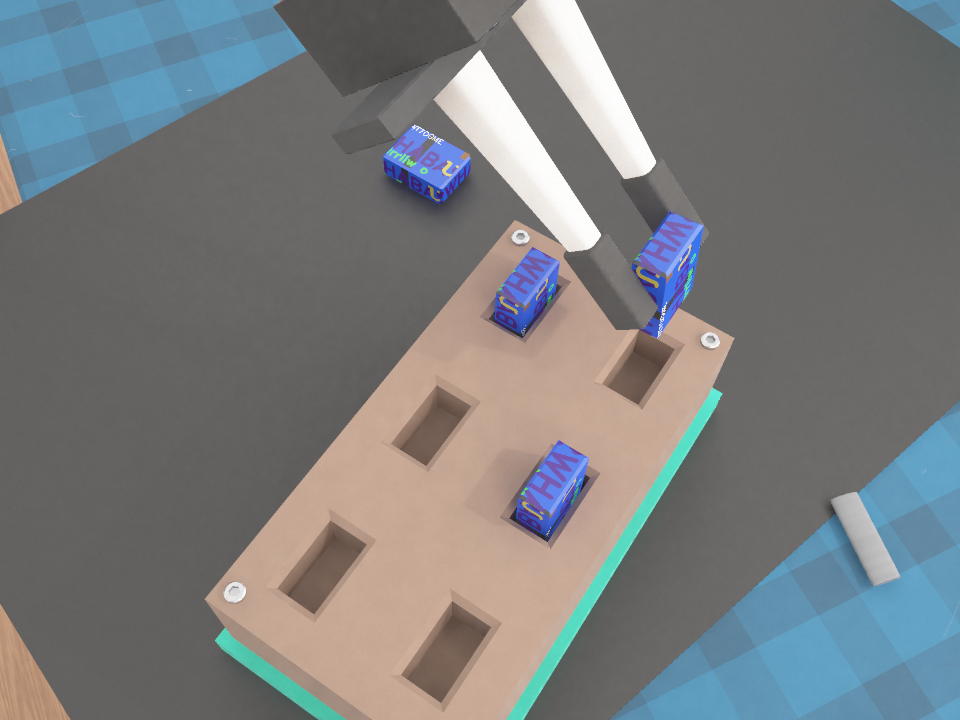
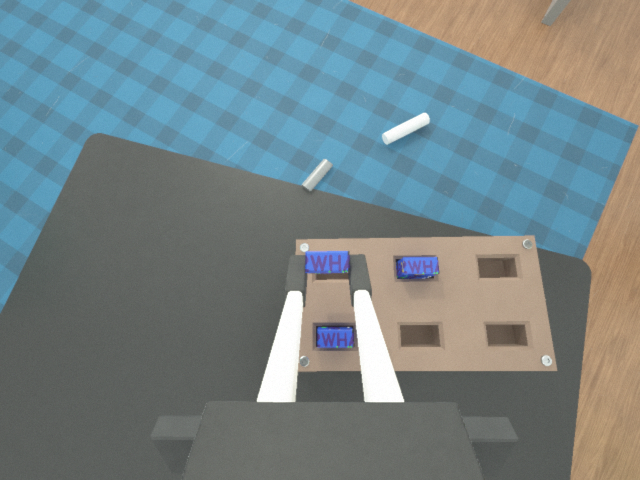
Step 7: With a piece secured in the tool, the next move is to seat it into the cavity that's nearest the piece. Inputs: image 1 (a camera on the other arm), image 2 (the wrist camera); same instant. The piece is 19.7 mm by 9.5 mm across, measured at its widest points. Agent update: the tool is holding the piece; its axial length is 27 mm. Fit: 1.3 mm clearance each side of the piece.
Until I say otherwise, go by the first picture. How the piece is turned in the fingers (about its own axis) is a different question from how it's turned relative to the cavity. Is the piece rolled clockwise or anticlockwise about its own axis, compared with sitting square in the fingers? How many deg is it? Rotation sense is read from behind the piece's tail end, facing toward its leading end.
0°

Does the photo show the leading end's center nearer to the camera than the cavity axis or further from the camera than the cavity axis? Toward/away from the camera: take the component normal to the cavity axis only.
Further

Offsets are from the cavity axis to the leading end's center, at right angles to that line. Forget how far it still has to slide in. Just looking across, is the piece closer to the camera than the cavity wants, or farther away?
farther away

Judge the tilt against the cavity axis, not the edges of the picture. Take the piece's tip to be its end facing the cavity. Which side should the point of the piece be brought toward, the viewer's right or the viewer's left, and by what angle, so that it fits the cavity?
The viewer's left, 5°

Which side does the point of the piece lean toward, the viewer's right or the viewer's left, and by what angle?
The viewer's right, 5°

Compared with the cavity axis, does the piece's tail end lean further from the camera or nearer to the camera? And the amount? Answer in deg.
Further, 2°

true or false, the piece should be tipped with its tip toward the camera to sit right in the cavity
false
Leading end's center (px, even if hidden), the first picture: (659, 307)
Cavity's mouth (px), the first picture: (639, 363)
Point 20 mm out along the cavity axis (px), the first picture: (651, 326)
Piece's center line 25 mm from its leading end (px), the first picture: (667, 248)
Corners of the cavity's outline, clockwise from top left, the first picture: (640, 326), (676, 345), (639, 401), (602, 380)
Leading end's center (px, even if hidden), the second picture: (327, 264)
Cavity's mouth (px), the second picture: (333, 269)
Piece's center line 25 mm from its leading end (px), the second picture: (327, 261)
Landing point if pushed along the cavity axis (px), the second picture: (327, 270)
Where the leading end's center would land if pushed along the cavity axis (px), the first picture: (644, 353)

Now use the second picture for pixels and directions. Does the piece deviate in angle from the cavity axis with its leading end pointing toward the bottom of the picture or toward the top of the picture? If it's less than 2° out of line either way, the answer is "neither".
Up
